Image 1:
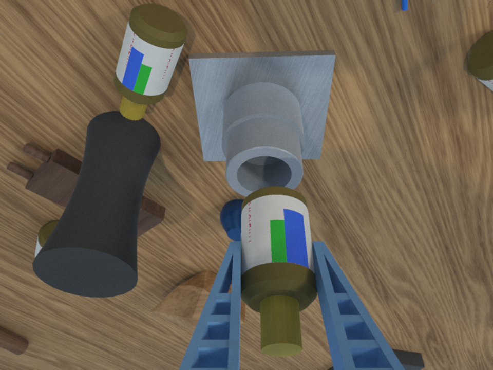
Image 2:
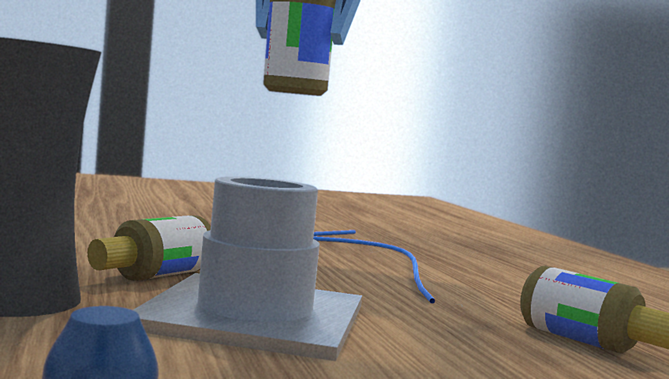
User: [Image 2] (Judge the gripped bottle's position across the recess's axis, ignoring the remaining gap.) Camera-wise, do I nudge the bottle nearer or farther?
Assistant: nearer
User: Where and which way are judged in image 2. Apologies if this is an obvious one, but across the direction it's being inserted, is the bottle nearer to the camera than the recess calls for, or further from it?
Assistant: further
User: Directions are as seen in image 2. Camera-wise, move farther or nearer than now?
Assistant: Nearer
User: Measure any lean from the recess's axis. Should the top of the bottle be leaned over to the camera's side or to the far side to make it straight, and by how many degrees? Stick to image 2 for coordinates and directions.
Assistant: To the far side, 2 degrees.
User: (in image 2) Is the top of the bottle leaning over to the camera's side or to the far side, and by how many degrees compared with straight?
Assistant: To the camera's side, 2 degrees.
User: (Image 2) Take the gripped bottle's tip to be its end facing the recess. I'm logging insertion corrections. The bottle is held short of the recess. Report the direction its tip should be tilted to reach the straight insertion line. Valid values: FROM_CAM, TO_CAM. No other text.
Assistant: TO_CAM
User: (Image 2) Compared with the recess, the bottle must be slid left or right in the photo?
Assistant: Left
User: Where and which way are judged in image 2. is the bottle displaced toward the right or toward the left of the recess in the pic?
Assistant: toward the right
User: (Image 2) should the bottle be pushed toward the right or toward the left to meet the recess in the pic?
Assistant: toward the left
